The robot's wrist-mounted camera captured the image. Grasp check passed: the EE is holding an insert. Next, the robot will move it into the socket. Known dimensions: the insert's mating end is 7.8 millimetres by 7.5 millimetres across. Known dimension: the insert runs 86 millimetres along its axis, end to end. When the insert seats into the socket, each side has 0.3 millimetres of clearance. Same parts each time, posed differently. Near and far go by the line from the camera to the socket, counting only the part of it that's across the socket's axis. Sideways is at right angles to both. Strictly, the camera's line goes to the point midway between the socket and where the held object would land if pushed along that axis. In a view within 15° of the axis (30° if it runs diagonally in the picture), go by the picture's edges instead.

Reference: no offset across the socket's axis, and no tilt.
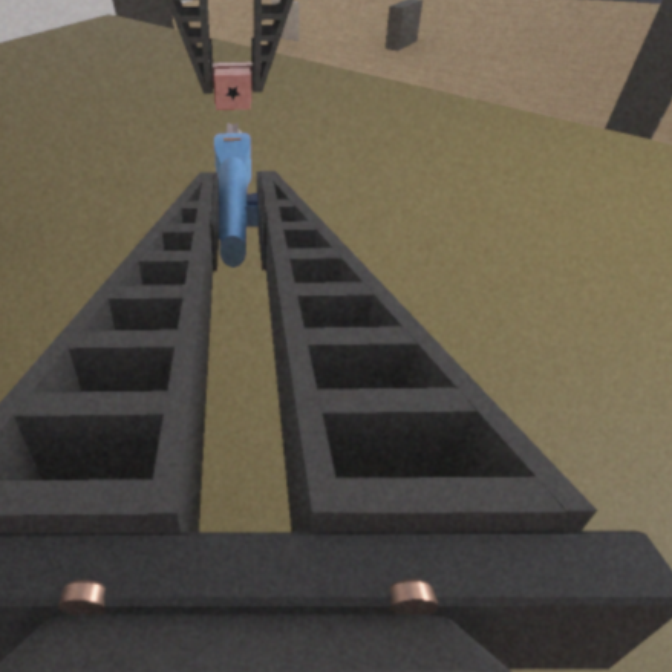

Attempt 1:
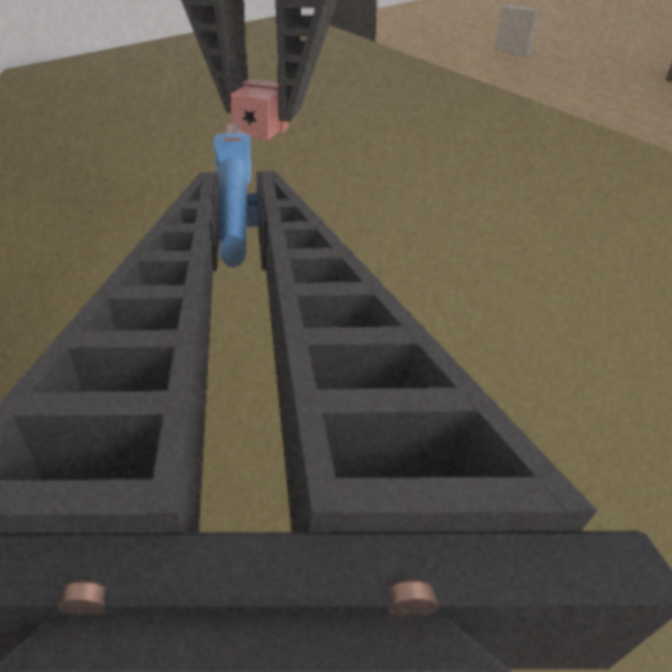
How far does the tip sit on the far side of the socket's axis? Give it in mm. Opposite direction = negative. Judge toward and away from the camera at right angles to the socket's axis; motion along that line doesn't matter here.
0.0

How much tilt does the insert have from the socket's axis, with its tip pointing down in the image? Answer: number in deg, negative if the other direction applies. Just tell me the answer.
-18

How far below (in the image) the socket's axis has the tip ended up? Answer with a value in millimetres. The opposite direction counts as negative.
0.0

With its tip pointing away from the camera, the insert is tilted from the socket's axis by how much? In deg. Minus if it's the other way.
22
